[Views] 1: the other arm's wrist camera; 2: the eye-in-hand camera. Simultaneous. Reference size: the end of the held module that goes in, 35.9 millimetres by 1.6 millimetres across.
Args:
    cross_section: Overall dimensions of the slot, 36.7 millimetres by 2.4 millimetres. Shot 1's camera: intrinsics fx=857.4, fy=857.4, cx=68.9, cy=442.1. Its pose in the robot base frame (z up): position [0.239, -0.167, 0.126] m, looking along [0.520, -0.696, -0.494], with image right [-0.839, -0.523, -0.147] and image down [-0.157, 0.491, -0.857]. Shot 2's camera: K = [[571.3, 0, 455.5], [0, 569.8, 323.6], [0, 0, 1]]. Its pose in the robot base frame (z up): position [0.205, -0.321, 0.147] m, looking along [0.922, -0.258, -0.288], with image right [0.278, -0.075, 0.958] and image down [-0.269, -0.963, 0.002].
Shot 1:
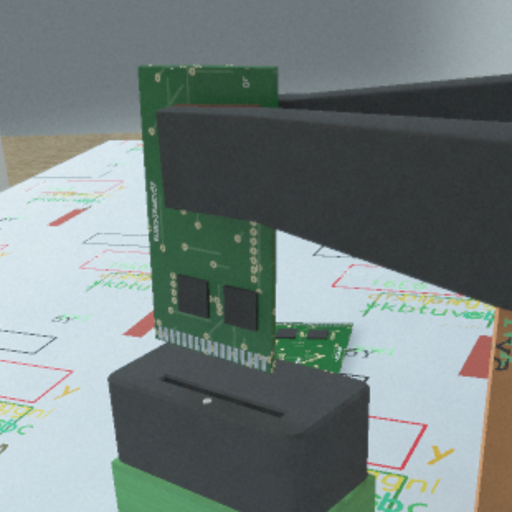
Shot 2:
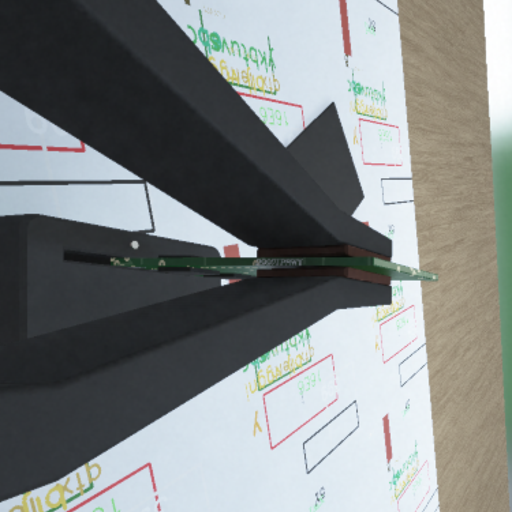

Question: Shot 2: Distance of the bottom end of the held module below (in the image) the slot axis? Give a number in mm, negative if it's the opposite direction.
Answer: 2.0
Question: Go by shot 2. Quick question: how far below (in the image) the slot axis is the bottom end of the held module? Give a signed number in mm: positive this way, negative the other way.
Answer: 2.0
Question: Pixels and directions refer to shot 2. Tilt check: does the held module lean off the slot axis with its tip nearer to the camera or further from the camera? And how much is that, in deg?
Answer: further, 1°
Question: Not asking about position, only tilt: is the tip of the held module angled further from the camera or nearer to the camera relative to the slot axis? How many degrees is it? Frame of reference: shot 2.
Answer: further, 1°
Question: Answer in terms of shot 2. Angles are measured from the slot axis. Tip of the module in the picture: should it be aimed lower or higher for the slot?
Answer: lower
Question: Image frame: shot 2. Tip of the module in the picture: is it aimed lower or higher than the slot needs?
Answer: higher
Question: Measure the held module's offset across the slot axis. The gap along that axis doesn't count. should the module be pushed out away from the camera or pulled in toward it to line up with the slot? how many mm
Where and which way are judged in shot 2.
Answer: pulled in toward the camera, 2.7 mm
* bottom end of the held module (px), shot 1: [211, 354]
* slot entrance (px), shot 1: [219, 394]
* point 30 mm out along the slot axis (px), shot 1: [211, 277]
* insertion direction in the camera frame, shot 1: [0.15, 0.86, 0.49]
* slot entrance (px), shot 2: [133, 262]
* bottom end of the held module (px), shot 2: [172, 269]
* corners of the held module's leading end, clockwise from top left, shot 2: [109, 257], [222, 273], [222, 278], [109, 265]
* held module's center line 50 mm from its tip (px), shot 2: [349, 270]
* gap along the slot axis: 9.4 mm
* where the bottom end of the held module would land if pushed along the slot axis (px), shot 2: [143, 270]
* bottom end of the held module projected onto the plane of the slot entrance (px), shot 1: [214, 388]
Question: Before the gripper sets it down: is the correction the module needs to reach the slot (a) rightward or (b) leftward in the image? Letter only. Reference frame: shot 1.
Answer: a
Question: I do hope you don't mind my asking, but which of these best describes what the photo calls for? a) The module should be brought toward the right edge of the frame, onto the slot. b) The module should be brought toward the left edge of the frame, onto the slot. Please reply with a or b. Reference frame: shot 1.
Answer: a
